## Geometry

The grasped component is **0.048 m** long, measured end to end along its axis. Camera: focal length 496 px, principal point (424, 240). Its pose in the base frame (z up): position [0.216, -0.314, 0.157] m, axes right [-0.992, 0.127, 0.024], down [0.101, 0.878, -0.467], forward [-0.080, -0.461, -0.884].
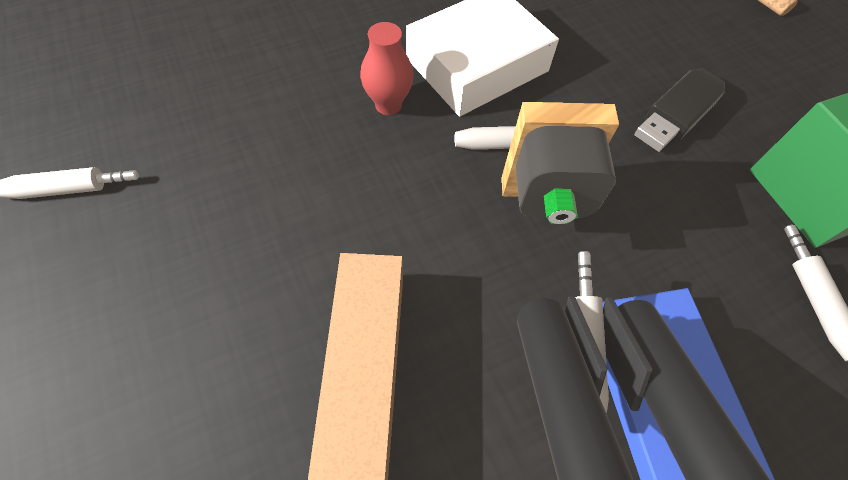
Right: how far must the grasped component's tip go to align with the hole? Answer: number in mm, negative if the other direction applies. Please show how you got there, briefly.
Leading end at (583, 251), hole at (562, 217)
Gap along the axis ≈ 11.7 mm
Pushed straight in, it lands at (578, 217)
Its miss has a component of 16.2 px right
Scale that way ≈ 3.39 px/mm
Offset = 16.2 / 3.39 = 4.8 mm
Final answer: -4.8

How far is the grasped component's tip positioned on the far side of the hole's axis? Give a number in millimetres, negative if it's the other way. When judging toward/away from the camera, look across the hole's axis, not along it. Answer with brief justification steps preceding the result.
Leading end at (583, 251), hole at (562, 217)
Gap along the axis ≈ 11.7 mm
Pushed straight in, it lands at (578, 217)
Its miss has a component of 3.2 px away from the camera
Scale that way ≈ 1.59 px/mm
Offset = 3.2 / 1.59 = 2.0 mm
Final answer: 2.0

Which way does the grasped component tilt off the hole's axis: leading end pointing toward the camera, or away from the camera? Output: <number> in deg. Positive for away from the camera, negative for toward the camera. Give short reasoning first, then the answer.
Leading end at (583, 251)
20 mm back along its center line: (587, 319)
If it were straight, that would be at (593, 316)
The difference has a component of 3.9 px away from the camera
At about 1.12 px/mm, that's 3.9 / 1.12 = 3.5 mm
Its tail end leans asin(3.5 / 20) = 10° that way, so its leading end points toward the camera
Final answer: -10

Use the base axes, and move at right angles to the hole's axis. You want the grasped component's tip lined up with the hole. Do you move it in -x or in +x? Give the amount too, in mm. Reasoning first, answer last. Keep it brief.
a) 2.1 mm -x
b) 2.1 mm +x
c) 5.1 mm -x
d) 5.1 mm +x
Move right ≈ -4.8 mm, along [-0.93, 0.13, 0.34]
Move away from the camera ≈ -2.0 mm, along [-0.34, 0.05, -0.94]
x: -4.8 × -0.93 + -2.0 × -0.34 = 5.1 mm
Final answer: d

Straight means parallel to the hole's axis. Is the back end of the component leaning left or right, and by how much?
Left, 5°

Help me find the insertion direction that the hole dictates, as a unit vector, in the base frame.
[-0.14, -0.99, 0.00]

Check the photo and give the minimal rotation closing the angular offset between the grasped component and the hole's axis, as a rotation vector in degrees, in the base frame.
[11, -2, 1]
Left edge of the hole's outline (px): (555, 218)
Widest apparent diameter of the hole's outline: 13 px
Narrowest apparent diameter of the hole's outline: 6 px
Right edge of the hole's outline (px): (568, 216)
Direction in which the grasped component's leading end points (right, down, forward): [0.04, -0.96, 0.29]
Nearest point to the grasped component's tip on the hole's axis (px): (566, 251)
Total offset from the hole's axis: 5.2 mm
